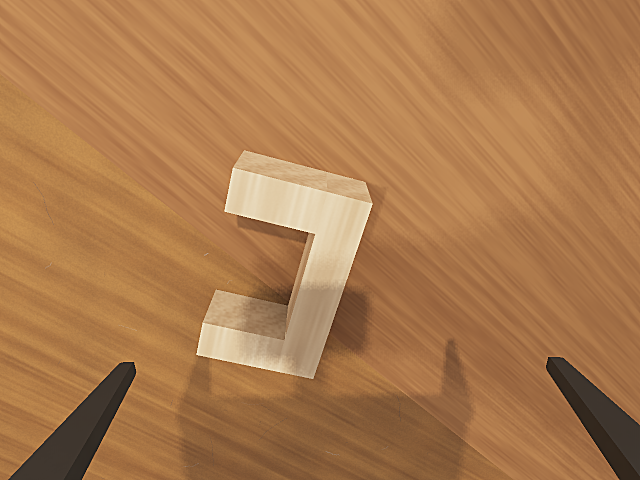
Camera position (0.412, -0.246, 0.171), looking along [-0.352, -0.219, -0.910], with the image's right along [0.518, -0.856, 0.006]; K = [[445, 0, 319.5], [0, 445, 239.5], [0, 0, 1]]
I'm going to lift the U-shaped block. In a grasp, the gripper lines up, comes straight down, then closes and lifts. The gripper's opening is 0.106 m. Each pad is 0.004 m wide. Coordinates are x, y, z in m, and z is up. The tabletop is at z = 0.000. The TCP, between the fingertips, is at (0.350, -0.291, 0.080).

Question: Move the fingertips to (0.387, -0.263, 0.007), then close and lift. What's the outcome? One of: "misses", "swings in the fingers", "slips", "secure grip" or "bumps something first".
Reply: misses

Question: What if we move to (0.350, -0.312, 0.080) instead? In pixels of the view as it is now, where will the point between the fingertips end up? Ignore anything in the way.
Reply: (409, 397)

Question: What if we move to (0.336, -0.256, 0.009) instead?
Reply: (238, 231)
